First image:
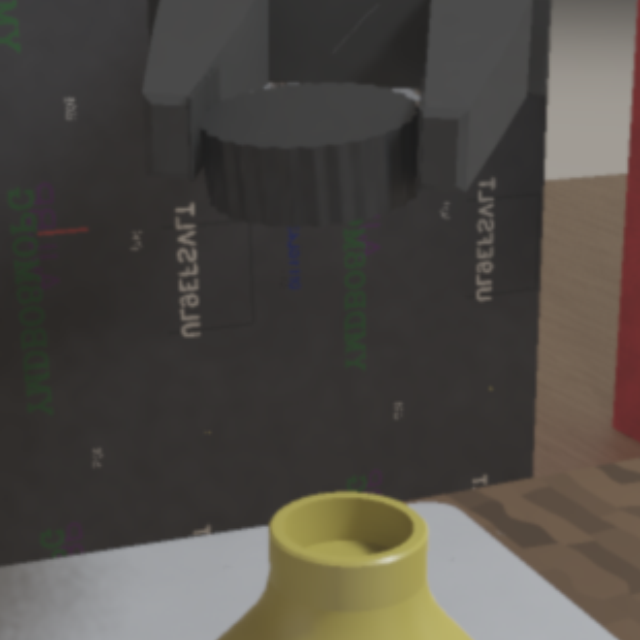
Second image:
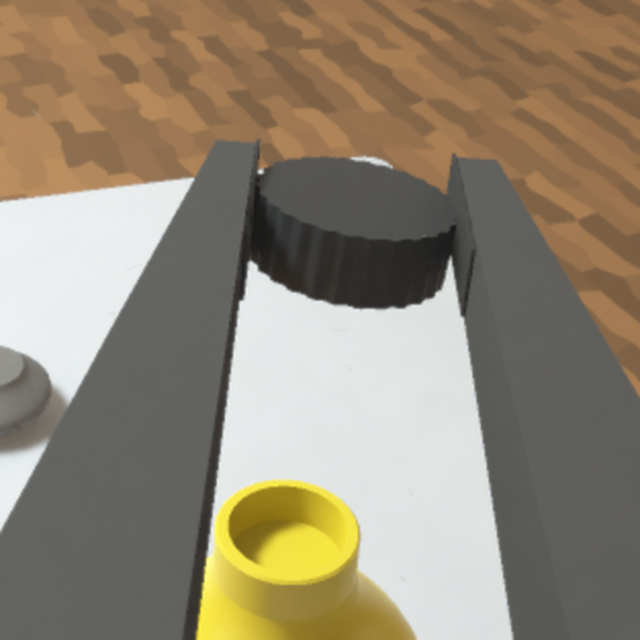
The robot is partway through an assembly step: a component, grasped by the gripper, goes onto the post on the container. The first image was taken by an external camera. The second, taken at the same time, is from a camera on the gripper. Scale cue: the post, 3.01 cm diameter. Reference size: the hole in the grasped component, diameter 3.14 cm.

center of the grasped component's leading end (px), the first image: (315, 189)
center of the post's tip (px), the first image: (348, 525)
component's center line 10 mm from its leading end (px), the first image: (310, 130)
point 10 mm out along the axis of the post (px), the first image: (349, 477)
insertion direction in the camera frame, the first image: [-0.05, 0.88, 0.47]
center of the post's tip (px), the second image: (287, 527)
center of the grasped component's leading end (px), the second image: (345, 260)
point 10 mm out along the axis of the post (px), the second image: (290, 488)
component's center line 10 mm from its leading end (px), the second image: (354, 210)
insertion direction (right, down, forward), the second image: [-0.06, 0.90, 0.42]
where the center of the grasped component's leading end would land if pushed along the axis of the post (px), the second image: (319, 529)
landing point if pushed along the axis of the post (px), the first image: (314, 524)
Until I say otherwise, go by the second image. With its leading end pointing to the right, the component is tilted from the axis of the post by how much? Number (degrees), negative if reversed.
-5
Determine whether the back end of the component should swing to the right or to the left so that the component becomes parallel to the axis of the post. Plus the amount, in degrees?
5 deg left
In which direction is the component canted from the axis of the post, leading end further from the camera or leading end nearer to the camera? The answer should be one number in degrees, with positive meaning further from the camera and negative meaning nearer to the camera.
-5
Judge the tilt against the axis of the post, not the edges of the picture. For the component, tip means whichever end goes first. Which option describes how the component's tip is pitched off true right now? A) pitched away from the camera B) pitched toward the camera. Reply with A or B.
B
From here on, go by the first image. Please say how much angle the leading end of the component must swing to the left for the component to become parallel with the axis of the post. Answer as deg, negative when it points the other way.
5
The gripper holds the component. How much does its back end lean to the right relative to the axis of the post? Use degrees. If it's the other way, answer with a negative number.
-5
